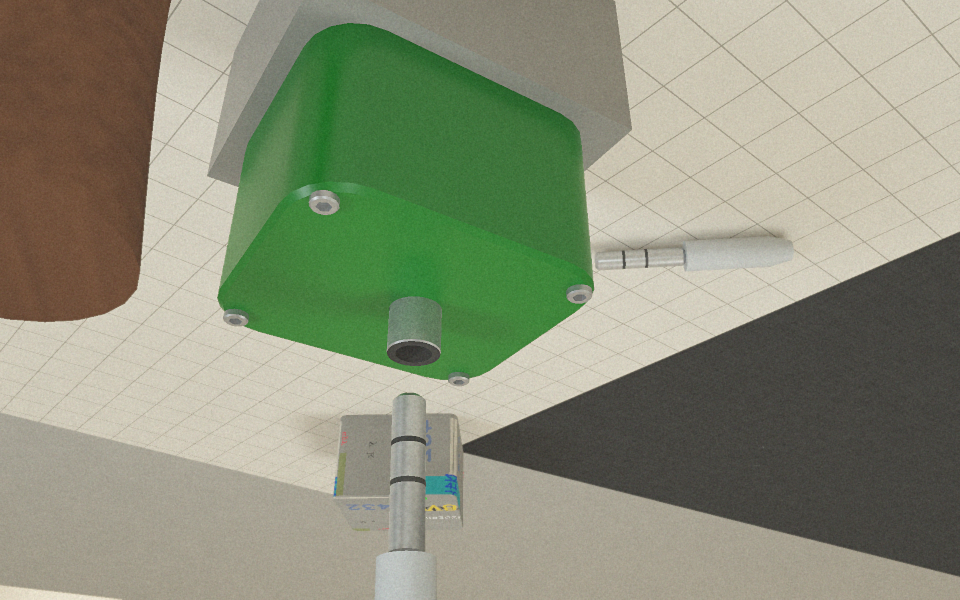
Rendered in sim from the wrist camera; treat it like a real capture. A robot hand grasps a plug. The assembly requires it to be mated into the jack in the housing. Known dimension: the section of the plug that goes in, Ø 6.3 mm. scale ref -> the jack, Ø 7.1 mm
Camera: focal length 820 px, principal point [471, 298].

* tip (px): [409, 397]
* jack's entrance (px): [413, 353]
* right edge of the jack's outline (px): [432, 354]
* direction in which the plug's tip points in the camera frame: [-0.02, -0.85, 0.52]
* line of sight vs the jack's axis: 62.6°
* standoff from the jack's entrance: 7.9 mm
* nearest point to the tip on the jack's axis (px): [411, 391]
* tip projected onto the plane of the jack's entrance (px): [411, 360]

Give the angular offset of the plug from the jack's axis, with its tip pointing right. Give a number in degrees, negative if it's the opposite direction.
-1.6

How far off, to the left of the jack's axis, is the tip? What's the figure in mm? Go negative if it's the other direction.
+0.4

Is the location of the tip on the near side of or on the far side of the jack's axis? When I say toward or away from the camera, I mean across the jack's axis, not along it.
far side

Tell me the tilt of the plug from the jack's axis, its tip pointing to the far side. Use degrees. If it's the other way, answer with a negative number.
+0.2
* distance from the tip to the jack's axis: 2.7 mm
